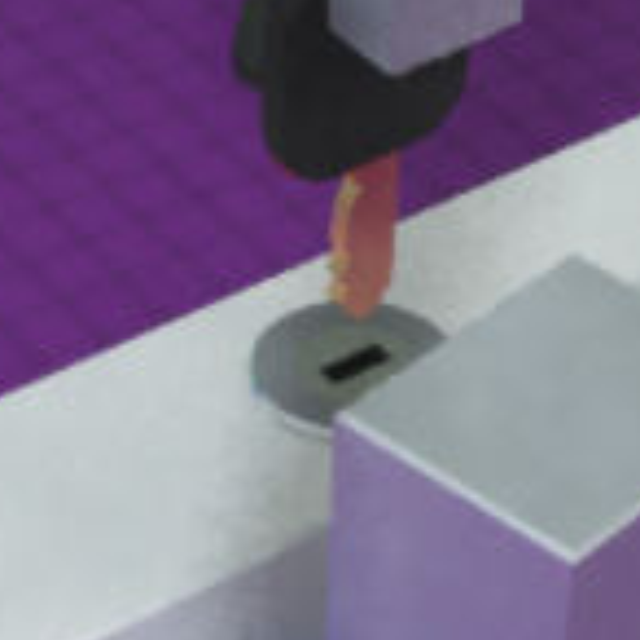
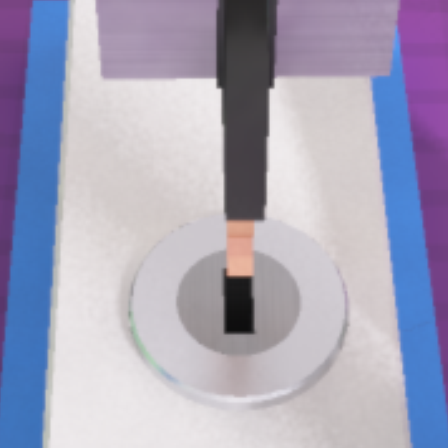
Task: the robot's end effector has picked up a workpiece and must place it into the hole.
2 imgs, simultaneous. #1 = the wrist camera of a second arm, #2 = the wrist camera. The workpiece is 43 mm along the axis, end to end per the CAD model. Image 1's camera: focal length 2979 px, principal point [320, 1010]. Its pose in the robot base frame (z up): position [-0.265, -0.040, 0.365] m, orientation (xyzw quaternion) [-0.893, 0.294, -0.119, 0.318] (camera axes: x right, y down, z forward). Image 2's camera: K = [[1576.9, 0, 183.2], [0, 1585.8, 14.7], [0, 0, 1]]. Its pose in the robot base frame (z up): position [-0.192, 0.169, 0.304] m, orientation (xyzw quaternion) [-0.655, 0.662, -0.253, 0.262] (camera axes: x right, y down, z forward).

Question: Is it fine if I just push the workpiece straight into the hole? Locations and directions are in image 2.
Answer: Yes. It's lined up and straight, so guide it straight in.
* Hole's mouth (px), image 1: [355, 364]
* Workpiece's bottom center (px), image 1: [357, 310]
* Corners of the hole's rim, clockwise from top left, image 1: [316, 370], [375, 343], [393, 358], [334, 385]
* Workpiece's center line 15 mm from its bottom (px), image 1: [362, 191]
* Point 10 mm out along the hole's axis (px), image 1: [358, 288]
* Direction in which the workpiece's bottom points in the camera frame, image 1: [-0.03, 0.64, 0.77]
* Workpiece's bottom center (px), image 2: [239, 263]
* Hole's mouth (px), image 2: [238, 301]
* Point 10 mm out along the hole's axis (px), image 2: [239, 247]
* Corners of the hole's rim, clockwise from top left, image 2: [222, 269], [252, 268], [255, 333], [224, 334]
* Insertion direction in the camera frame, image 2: [0.02, 0.68, 0.73]
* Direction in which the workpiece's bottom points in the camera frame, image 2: [0.02, 0.68, 0.73]
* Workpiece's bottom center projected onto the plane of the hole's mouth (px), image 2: [238, 301]
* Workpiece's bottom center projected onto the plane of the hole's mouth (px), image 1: [354, 364]
